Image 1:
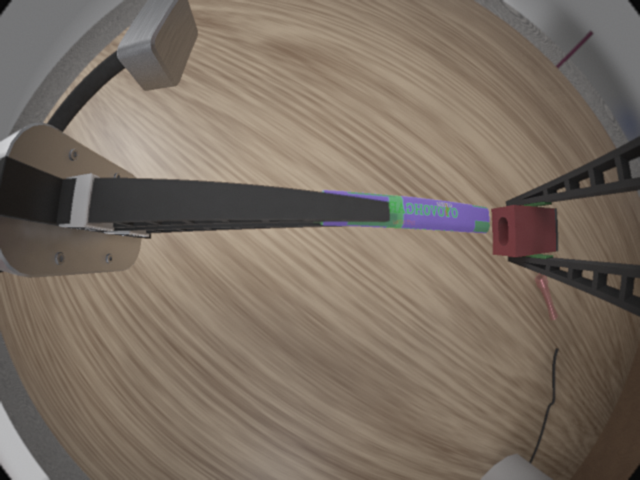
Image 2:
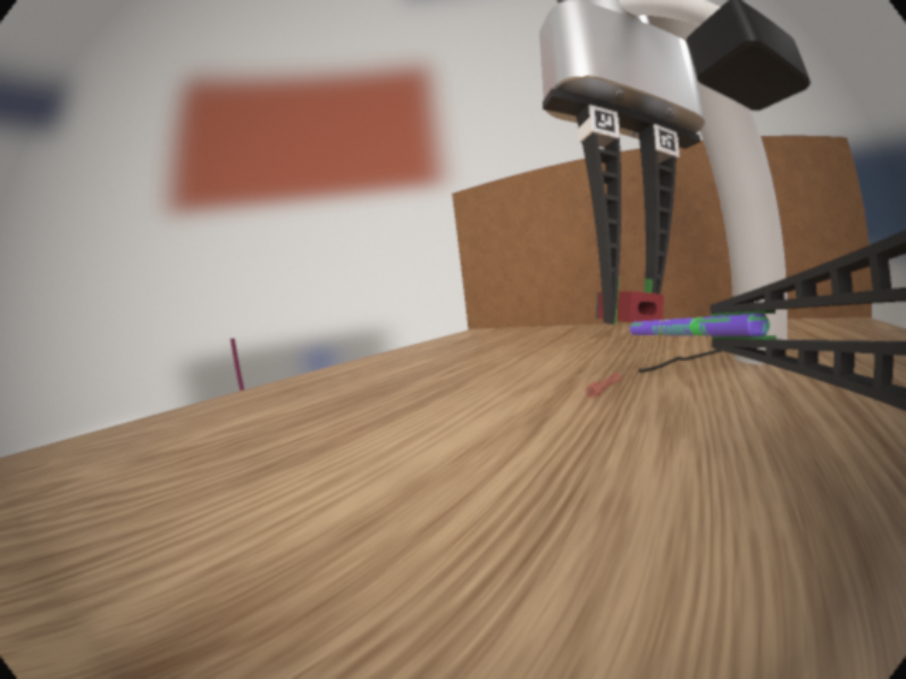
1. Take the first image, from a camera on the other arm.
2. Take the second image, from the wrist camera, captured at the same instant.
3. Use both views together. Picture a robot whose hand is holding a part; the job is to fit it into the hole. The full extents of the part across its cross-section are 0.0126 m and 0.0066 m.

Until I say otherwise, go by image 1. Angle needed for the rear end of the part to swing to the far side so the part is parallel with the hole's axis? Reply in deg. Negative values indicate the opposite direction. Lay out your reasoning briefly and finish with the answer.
If it were straight, the part would be seen about 48° from end-on
It's seen about 43° from end-on
Its rear end leans 48 - 43 = 5° to the near side, so its tip points to the far side
Final answer: 5
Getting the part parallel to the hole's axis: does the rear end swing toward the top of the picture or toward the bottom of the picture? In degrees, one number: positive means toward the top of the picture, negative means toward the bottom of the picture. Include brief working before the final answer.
Tip at [485, 220]
30 mm back along its center line: [437, 215]
If it were straight, that would be at [434, 220]
The difference has a component of 4.8 px toward the top of the picture
At about 2.39 px/mm, that's 4.8 / 2.39 = 2.0 mm
Its rear end leans asin(2.0 / 30) = 4° that way, so its tip points toward the bottom of the picture
Final answer: -4
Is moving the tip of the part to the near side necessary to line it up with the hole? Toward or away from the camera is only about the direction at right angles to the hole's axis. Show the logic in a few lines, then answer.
Image 1: tip at [485, 220], hole at [503, 231]
Image 2: tip at [639, 328], hole at [647, 308]
Let g be the gap along the axis, d the offset away from image 1's camera, and s the offset downward in image 1
s ≈ -5.2 mm
In image 1 it looks 8.7 mm out along the axis: 0.7 g + 0.72 d + 0.02 s = 8.7
In image 2 it looks 10.3 mm across the axis (down is positive): 1.0 d + 0.07 s = 10.3
Solving: g = 1.6 mm, d = 10.7 mm
Final answer: Yes
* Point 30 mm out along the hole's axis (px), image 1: [451, 232]
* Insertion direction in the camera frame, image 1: [1.00, -0.04, 0.05]
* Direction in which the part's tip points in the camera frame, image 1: [0.99, 0.03, 0.13]
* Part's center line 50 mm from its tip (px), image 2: [704, 326]
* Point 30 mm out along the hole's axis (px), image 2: [685, 309]
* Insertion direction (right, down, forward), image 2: [-0.07, -0.10, 0.99]
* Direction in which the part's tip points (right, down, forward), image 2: [-0.01, -0.01, 1.00]
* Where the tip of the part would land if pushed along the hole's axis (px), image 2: [637, 328]
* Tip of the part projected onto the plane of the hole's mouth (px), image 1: [488, 220]
